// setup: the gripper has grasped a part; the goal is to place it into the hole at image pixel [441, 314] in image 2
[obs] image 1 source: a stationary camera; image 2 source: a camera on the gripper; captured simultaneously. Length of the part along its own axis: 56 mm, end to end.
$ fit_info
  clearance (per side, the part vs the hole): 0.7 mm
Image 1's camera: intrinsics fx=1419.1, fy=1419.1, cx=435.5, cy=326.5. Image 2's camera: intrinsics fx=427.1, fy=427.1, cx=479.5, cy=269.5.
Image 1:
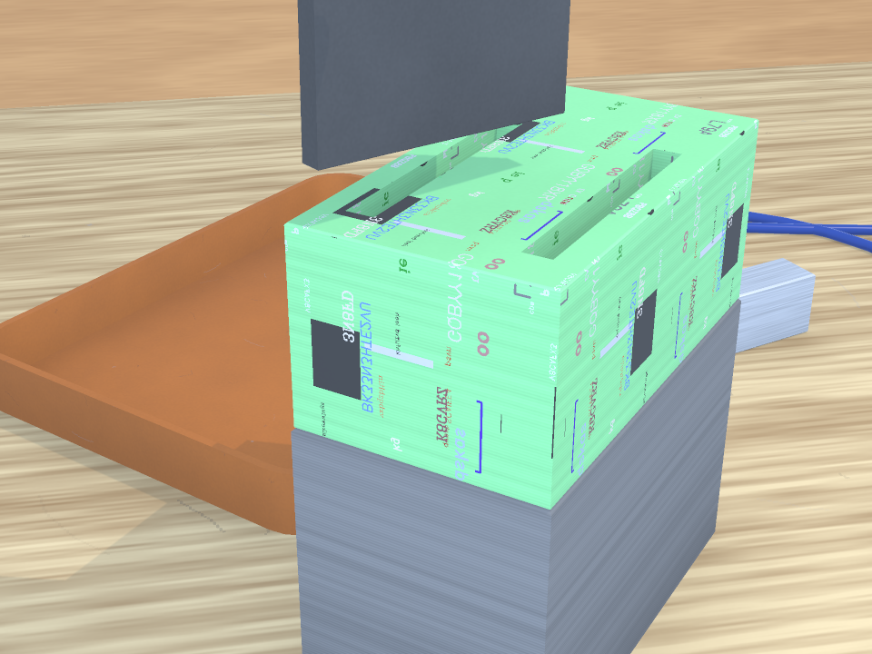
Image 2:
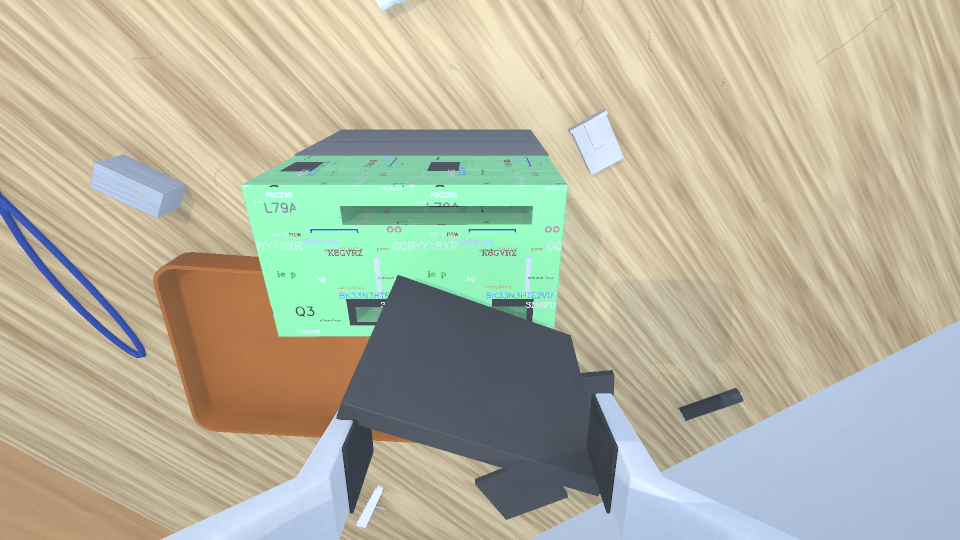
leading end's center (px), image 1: [440, 137]
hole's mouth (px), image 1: [440, 163]
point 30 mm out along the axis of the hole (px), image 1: [441, 21]
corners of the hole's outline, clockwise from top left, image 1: [345, 210], [497, 118], [522, 123], [373, 217]
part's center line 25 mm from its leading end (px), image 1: [442, 7]
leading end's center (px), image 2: [484, 311]
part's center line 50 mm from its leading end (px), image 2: [477, 431]
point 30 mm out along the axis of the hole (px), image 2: [433, 367]
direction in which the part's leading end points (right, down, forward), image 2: [0.04, -0.46, 0.89]
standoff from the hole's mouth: 12 mm
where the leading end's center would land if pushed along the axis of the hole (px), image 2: [483, 293]
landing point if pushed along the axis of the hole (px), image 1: [440, 196]

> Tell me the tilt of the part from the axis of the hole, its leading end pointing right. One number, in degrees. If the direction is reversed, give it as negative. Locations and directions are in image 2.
2

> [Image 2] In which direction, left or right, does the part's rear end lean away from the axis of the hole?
left

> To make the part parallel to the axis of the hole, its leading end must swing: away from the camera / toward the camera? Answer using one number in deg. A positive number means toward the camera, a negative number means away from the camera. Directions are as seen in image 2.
-1

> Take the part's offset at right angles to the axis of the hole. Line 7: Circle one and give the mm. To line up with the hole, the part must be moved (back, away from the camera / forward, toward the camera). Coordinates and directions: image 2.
Back, away from the camera, 10 mm

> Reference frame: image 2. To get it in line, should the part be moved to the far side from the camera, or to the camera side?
To the far side from the camera, 10 mm.

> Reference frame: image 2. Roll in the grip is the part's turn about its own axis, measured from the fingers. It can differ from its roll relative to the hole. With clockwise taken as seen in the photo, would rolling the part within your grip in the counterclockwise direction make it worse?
No

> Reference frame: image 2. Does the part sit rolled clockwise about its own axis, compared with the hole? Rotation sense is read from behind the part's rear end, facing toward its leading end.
yes

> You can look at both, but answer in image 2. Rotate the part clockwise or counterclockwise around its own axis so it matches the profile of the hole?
counterclockwise

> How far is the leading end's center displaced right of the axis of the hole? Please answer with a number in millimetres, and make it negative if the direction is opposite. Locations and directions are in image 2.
15

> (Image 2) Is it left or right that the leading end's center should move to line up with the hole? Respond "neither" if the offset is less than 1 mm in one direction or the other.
left
